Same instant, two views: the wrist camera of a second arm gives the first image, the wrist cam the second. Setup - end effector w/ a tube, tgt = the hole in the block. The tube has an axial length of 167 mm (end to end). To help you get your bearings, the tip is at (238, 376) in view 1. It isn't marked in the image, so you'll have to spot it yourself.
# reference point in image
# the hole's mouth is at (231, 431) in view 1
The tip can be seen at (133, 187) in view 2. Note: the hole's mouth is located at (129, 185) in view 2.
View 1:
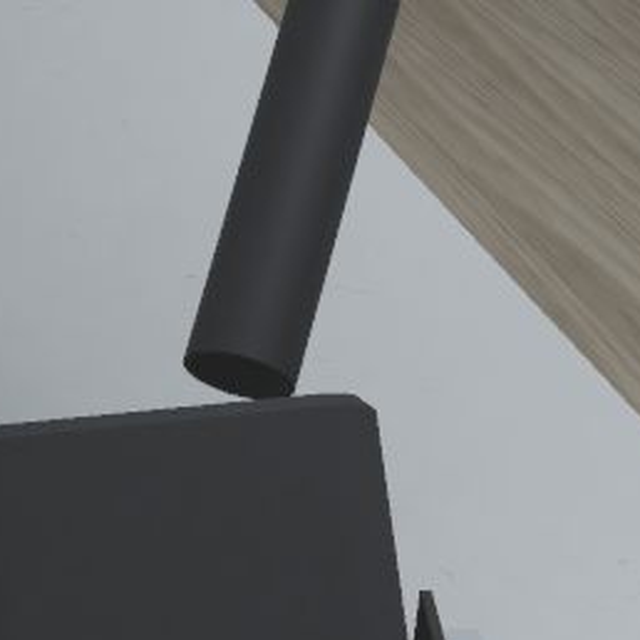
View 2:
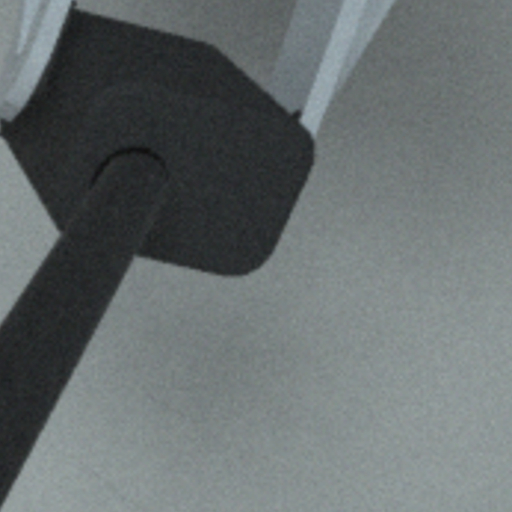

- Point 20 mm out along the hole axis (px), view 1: (199, 190)
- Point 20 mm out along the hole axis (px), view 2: (168, 237)
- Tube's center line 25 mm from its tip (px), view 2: (99, 243)
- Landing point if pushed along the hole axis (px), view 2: (125, 177)
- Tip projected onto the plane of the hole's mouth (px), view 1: (245, 427)

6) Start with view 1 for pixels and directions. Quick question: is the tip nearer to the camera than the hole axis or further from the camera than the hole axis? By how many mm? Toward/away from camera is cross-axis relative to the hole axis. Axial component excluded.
0.7 mm nearer

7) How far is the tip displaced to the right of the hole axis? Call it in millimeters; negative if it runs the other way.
1.2

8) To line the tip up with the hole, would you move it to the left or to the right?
Left

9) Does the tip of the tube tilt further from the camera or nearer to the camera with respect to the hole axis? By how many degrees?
10° nearer

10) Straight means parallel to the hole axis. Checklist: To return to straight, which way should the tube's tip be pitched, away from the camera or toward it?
The tip should be pitched 10° away from the camera.
